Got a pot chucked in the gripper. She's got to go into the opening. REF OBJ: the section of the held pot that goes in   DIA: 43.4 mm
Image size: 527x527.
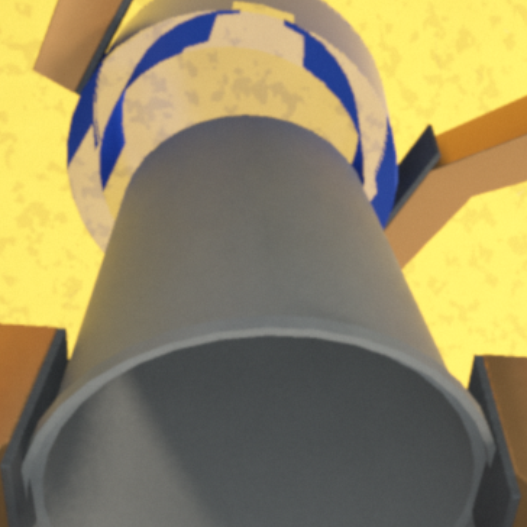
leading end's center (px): [245, 226]

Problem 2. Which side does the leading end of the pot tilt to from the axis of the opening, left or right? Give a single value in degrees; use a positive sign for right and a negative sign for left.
-6

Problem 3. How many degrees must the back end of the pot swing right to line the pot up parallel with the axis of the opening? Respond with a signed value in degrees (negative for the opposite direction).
-6

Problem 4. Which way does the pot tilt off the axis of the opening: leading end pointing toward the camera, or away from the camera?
toward

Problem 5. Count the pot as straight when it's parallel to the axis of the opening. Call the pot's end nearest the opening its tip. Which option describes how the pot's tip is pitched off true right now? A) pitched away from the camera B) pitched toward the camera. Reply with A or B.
B

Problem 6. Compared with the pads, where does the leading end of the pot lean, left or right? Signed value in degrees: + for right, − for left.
-6
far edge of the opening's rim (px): [215, 288]
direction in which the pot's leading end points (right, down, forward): [-0.08, -0.60, 0.79]
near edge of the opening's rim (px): [251, 48]
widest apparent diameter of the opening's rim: 266 px
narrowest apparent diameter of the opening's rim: 240 px
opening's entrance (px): [231, 177]
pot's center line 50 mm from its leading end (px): [258, 438]
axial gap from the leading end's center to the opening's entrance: 14 mm
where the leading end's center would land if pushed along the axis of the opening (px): [250, 191]

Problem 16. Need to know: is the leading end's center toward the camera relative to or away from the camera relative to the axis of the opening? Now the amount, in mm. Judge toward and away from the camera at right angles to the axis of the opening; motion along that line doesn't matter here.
away, 2 mm

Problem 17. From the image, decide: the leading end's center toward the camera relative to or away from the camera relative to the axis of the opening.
away
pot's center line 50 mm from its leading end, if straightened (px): [220, 409]
